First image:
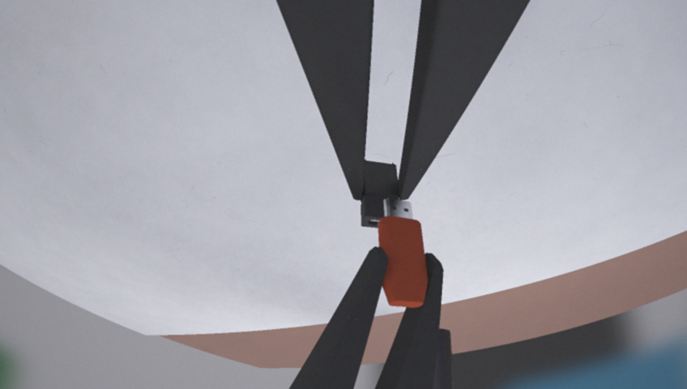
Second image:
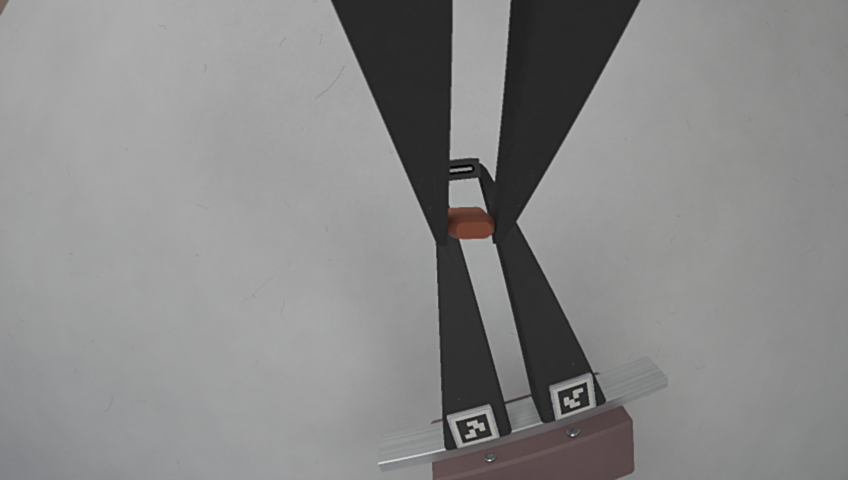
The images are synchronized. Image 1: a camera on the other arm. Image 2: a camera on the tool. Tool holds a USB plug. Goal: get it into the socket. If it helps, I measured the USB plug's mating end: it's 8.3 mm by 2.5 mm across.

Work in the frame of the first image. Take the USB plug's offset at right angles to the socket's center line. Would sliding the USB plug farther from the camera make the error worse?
No
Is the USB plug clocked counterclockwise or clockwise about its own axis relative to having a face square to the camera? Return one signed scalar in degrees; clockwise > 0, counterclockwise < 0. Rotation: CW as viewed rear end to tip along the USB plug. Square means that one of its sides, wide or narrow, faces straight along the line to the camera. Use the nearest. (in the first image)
24.9
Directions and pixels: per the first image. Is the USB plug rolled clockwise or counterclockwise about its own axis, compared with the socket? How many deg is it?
Clockwise, 4.3 degrees
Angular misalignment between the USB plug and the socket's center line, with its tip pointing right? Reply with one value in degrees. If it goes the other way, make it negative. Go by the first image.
0.0
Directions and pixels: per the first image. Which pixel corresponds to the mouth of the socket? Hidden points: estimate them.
[381, 223]
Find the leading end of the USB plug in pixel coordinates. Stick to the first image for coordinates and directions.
[397, 201]
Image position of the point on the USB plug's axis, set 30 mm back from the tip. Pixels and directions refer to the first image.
[405, 303]
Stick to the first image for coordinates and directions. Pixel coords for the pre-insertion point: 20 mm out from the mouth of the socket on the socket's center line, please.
[384, 282]
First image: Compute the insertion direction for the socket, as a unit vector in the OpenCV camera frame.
[0.01, -0.80, 0.59]
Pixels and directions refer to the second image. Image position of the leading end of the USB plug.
[462, 213]
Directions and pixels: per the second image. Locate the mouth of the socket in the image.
[460, 169]
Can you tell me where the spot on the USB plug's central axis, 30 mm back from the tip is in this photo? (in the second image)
[474, 230]
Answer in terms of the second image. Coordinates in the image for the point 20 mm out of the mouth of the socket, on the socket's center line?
[467, 172]
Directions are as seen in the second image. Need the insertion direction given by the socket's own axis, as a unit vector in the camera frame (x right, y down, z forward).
[-0.01, -0.19, 0.98]
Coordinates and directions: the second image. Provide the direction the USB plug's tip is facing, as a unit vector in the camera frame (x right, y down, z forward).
[-0.01, -0.20, 0.98]
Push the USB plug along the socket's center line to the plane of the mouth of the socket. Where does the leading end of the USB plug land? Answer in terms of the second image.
[461, 213]
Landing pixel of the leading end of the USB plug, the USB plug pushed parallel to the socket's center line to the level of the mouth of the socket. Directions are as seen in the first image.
[397, 199]
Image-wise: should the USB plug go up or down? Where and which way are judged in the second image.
Up
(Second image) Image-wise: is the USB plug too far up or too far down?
Too far down
